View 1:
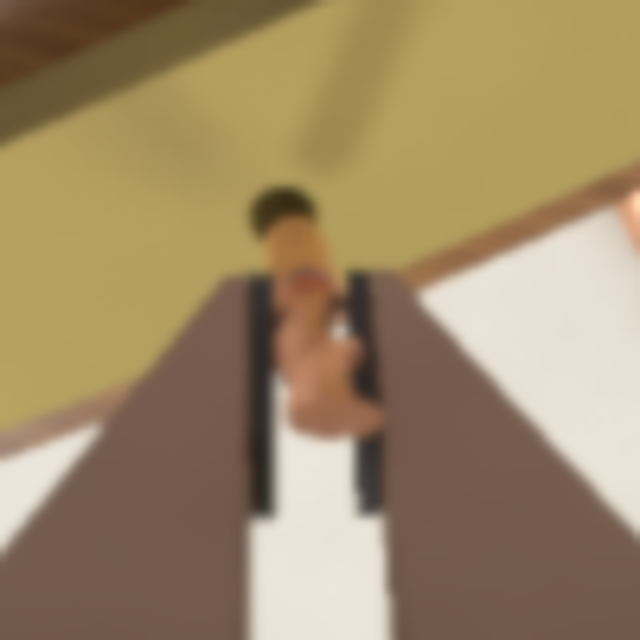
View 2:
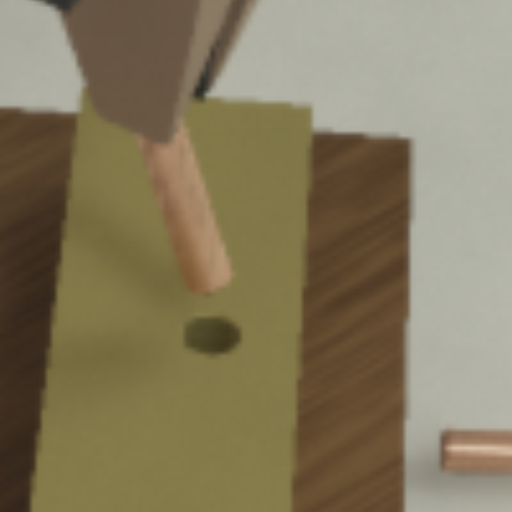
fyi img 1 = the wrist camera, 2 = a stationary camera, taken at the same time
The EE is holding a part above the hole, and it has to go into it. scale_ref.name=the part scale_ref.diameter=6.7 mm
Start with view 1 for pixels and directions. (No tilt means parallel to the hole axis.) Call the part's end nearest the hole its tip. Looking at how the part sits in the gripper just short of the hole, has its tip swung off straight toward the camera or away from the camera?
Its tip has swung 20° away from the camera.
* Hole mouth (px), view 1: (282,217)
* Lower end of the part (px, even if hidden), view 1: (295,245)
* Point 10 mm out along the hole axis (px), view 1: (288,262)
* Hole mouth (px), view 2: (210,333)
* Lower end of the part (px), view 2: (209,283)
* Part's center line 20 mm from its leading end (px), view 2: (171,164)
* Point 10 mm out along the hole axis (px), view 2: (214,280)
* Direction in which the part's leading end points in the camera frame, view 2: [0.29, 0.83, 0.47]
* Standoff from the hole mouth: 8.3 mm
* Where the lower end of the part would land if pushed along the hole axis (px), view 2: (206,327)
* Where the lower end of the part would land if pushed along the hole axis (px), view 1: (290,208)
